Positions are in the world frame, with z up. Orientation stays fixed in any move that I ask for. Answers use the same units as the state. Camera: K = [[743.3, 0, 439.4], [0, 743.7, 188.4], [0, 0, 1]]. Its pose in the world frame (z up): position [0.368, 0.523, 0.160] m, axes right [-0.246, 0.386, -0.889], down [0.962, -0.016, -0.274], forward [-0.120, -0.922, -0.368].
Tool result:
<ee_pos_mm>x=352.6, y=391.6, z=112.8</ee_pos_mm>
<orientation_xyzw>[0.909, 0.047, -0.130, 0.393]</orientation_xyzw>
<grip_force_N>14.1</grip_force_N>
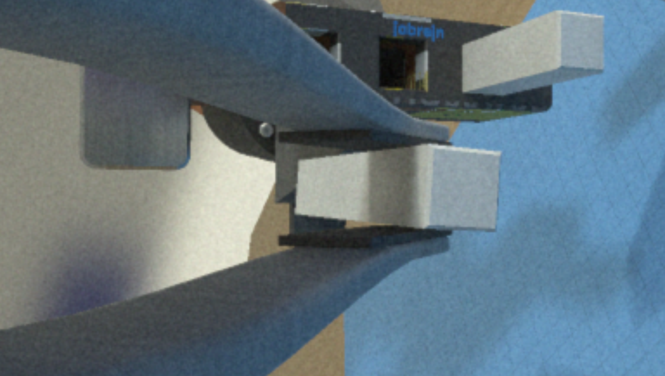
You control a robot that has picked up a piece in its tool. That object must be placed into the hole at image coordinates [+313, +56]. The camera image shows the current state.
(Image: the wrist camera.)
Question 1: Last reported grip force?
14.1 N

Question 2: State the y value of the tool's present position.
391.6 mm

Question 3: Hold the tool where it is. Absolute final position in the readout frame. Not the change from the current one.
x=352.6, y=391.6, z=112.8
